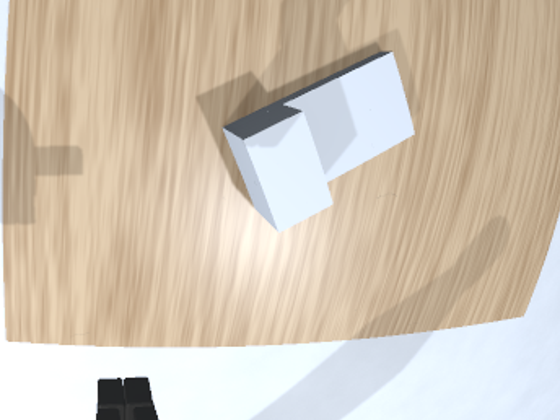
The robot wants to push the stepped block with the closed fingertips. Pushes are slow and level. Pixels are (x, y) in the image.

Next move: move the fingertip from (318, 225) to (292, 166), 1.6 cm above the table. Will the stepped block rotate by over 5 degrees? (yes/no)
yes
